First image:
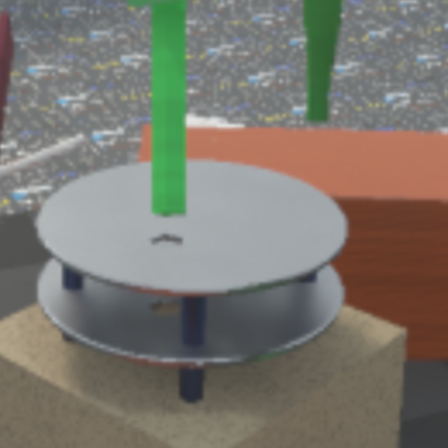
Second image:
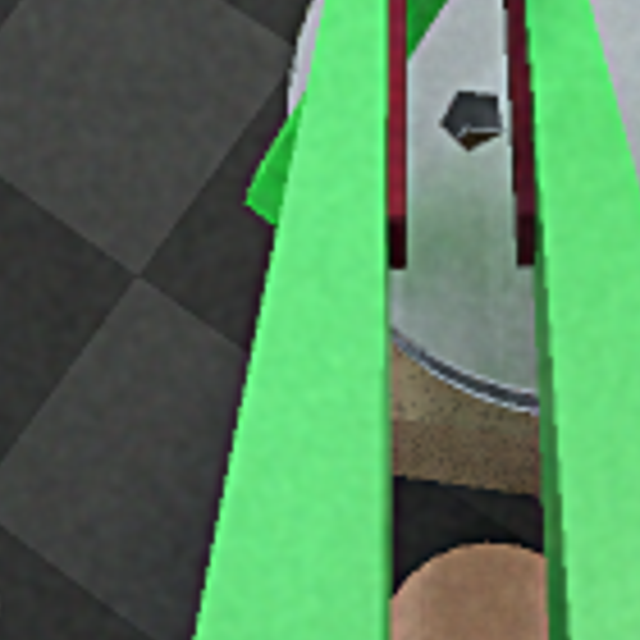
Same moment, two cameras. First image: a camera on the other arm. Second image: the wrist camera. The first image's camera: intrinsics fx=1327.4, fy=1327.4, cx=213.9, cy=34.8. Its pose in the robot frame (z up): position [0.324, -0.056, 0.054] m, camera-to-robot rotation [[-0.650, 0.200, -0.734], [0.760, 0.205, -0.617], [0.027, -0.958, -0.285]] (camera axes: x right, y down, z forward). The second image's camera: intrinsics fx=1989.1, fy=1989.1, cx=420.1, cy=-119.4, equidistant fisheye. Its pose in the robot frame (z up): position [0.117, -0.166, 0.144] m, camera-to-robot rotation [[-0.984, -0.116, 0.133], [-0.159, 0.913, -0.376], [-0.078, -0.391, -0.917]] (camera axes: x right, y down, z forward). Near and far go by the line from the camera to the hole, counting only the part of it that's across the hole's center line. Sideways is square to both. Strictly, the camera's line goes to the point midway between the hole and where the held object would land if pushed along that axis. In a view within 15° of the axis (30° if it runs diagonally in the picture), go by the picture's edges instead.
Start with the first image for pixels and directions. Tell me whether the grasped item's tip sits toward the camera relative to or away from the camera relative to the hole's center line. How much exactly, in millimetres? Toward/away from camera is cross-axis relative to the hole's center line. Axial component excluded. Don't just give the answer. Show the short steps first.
The first image: leading end at [170, 213], hole at [167, 240]
The second image: leading end at [276, 198], hole at [472, 117]
Let g be the gap along the axis, d the offset away from the first image's camera, and s the offset to the right in the first image
s ≈ 0.5 mm
In the first image it looks 4.9 mm out along the axis: 0.9 g + 0.43 d = 4.9
In the second image it looks -21.0 mm across the axis (right is positive): 0.92 d + 0.39 s = -21.0
Solving: g = 16.5 mm, d = -23.0 mm
Answer: Toward, 23.0 mm

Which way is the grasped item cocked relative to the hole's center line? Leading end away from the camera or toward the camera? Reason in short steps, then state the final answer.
If it were straight, the grasped item would be seen about 66° from end-on
It's seen about 98° from end-on
Its top leans 98 - 66 = 32° away from the camera, so its leading end points toward the camera
Answer: Toward

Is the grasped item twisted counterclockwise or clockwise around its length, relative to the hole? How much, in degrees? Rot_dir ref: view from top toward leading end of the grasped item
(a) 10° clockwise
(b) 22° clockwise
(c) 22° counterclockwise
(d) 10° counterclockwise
d

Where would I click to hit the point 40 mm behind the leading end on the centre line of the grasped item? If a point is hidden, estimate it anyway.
[170, 10]

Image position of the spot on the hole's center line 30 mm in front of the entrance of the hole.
[170, 104]

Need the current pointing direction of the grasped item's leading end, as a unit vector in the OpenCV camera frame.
[0.01, 0.96, -0.28]

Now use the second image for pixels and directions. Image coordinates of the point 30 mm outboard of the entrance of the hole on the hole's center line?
[455, 30]

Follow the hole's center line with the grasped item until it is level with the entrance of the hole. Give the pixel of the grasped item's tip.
[298, 234]

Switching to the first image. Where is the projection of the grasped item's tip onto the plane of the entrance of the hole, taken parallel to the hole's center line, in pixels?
[169, 292]
